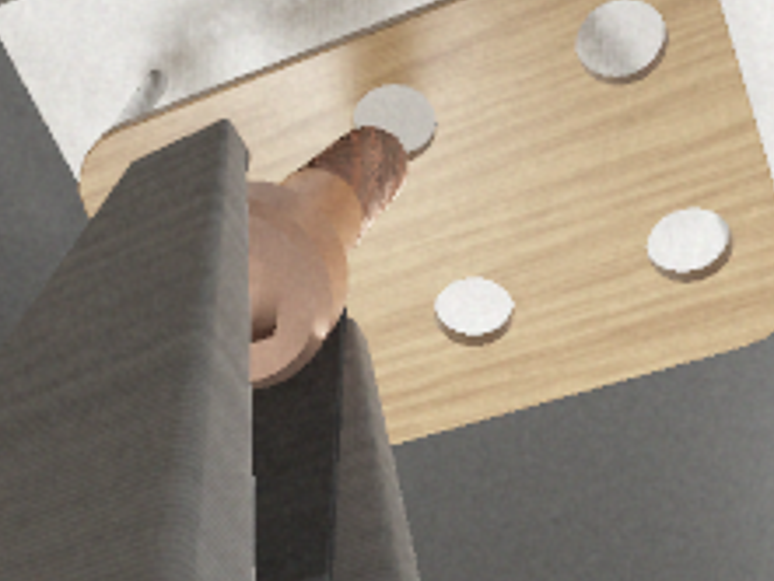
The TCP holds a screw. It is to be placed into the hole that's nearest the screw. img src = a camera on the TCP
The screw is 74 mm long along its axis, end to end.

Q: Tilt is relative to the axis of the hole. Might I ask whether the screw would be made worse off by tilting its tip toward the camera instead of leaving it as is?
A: No
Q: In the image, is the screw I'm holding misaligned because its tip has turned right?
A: Yes
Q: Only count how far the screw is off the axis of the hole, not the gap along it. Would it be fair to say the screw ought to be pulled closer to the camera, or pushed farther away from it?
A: pulled
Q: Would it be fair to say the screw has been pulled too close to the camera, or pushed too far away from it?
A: pushed
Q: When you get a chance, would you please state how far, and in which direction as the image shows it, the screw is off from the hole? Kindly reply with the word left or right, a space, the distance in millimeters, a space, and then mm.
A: left 3 mm
